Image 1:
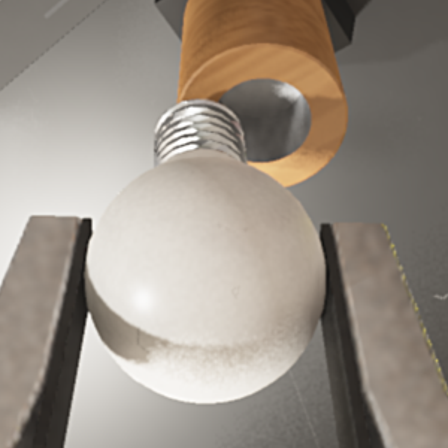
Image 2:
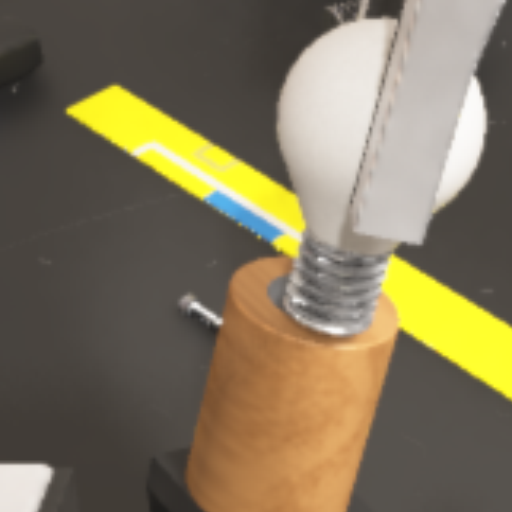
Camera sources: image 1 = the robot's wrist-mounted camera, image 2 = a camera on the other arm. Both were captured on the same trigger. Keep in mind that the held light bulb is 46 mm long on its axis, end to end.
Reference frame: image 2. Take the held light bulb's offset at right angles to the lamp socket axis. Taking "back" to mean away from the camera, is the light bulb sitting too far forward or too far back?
too far forward
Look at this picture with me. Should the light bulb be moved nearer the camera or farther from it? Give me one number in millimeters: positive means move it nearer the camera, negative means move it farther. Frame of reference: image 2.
-9.5 mm
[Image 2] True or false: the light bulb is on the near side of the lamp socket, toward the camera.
True
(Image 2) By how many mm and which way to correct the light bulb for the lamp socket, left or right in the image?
2.1 mm left
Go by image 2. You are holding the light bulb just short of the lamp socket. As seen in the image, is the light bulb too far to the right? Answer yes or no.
Yes
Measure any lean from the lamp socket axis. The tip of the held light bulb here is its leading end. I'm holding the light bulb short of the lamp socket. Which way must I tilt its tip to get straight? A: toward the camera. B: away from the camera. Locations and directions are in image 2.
B
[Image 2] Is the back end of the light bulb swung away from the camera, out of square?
Yes
